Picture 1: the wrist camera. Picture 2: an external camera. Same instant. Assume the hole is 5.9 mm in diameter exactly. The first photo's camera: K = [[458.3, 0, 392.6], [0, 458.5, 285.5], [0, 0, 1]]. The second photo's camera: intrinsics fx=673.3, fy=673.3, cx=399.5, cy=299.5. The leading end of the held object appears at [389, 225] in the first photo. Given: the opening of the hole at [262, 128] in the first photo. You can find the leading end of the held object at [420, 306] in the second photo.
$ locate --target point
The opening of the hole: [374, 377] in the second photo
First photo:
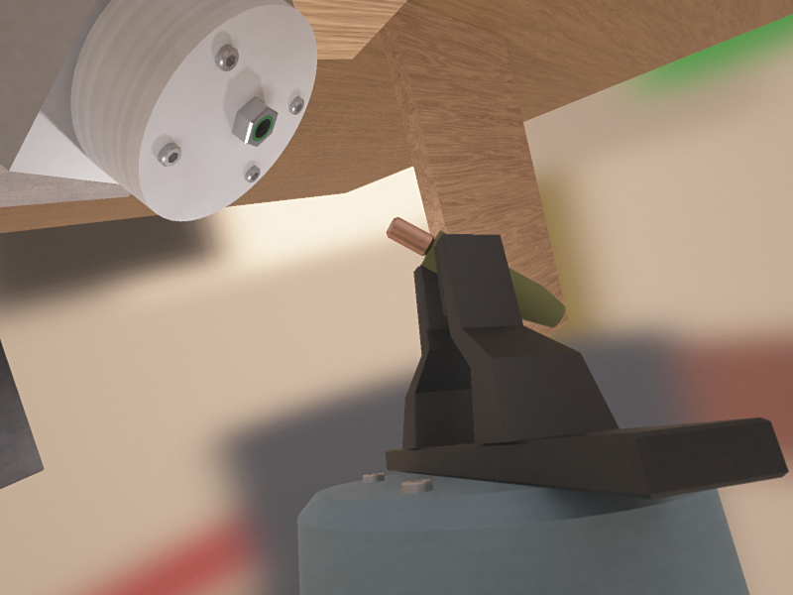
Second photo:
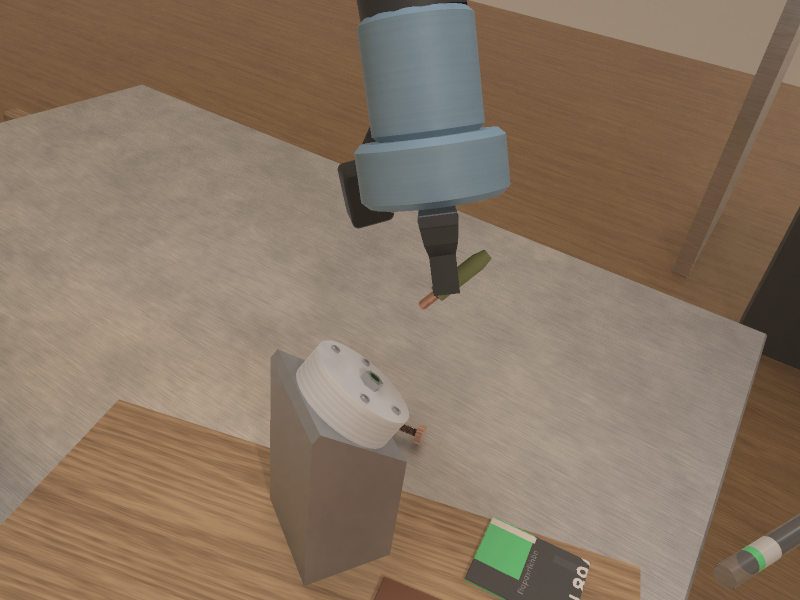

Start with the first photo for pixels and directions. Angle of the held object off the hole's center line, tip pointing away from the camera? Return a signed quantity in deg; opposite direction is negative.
-5
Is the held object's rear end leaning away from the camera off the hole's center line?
Yes
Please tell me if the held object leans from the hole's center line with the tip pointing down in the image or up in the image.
Down
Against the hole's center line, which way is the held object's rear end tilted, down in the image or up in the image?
Up
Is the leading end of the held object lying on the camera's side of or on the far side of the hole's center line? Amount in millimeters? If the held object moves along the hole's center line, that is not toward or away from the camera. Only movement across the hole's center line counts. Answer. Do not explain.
10.7 mm to the camera's side
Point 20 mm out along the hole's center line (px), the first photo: [321, 174]
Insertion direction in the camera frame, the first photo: [-0.79, -0.61, 0.05]
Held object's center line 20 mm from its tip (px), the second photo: [450, 283]
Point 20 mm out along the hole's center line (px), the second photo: [398, 350]
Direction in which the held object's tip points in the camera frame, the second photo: [-0.77, 0.61, 0.17]
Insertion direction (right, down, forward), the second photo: [-0.64, 0.74, 0.20]
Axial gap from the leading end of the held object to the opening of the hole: 43.8 mm
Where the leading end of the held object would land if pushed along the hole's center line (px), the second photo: [368, 365]
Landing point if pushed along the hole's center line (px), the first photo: [246, 114]
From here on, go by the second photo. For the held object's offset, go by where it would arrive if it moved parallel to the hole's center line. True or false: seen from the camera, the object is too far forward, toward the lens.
False
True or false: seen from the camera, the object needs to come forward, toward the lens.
True
